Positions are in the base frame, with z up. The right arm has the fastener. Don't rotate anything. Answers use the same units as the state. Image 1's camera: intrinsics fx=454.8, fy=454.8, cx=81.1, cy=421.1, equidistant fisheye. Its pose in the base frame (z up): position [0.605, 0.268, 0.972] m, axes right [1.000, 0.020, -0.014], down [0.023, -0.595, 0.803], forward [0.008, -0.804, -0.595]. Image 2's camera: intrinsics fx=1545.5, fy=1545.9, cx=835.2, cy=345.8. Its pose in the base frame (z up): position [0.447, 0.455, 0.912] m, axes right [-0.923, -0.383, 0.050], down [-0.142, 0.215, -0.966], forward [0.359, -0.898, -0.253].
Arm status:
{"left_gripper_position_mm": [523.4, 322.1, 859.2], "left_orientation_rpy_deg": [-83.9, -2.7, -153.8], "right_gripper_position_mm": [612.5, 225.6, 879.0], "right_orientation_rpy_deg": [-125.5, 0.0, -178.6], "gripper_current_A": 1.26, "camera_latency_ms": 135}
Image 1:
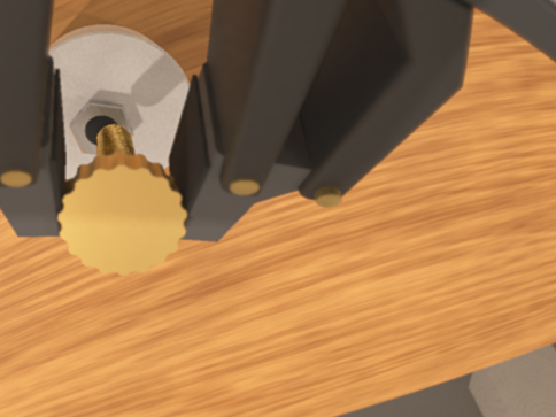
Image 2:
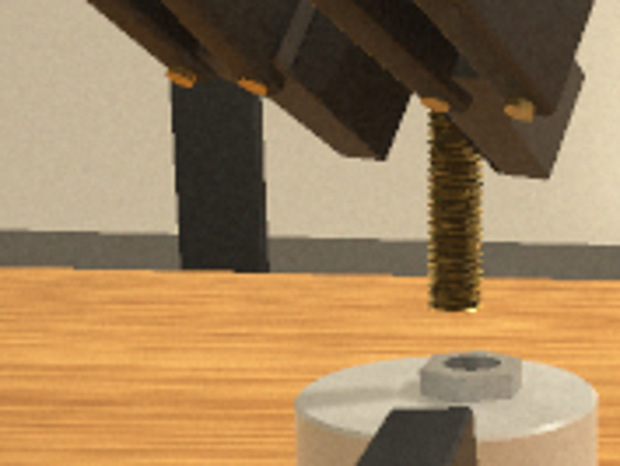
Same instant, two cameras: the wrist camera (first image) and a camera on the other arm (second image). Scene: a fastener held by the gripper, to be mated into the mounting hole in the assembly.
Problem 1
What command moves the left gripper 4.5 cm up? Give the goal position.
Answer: [523.4, 322.1, 904.2]
